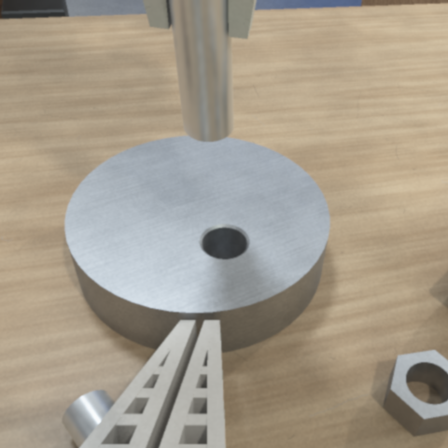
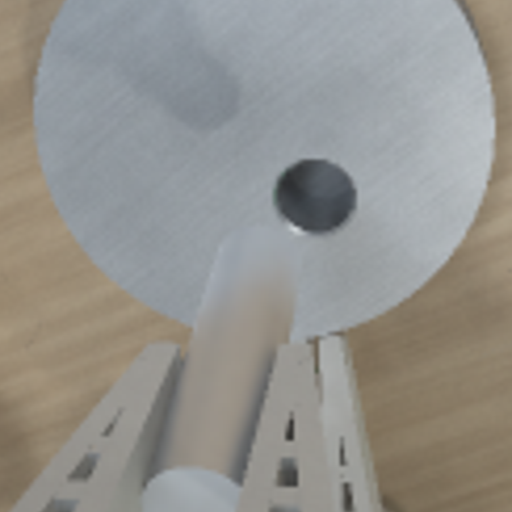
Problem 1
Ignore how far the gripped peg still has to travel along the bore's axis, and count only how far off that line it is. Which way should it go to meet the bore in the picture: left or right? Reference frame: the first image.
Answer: Right
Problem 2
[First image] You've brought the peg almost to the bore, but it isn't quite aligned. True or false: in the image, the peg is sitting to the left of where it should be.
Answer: True
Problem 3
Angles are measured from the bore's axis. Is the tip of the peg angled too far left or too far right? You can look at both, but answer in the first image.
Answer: Too far right
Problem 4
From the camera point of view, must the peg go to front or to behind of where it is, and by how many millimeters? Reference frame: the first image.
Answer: To front, 5 mm
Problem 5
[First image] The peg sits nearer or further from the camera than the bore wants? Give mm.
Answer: Further, 5 mm.
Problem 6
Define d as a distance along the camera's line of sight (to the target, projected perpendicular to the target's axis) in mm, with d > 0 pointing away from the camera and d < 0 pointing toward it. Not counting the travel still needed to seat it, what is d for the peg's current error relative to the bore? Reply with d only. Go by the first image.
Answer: 5
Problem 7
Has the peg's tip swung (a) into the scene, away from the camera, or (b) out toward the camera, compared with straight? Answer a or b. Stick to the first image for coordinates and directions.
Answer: a
